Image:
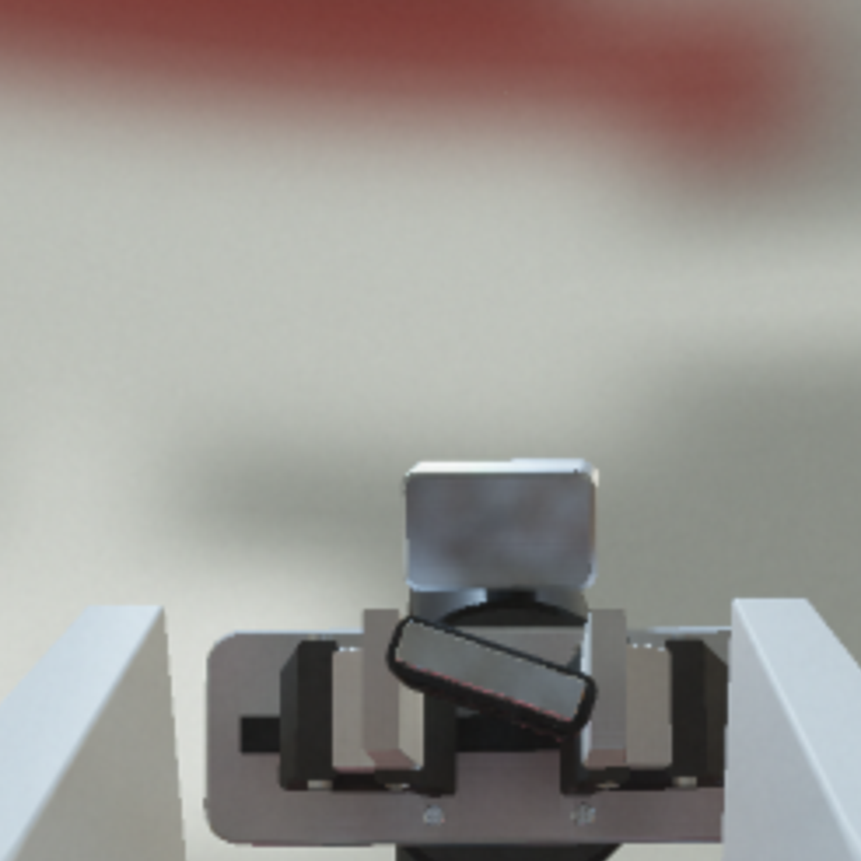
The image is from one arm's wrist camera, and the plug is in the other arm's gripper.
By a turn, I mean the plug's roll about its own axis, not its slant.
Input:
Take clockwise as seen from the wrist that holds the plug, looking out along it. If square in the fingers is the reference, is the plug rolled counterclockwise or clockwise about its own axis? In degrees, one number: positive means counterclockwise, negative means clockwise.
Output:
+19

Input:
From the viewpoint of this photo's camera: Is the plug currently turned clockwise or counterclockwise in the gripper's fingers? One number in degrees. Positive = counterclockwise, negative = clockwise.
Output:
-19

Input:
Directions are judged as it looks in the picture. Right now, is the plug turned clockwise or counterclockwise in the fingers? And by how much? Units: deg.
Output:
19° clockwise

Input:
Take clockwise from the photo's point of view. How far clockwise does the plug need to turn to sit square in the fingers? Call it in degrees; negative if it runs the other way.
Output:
-19
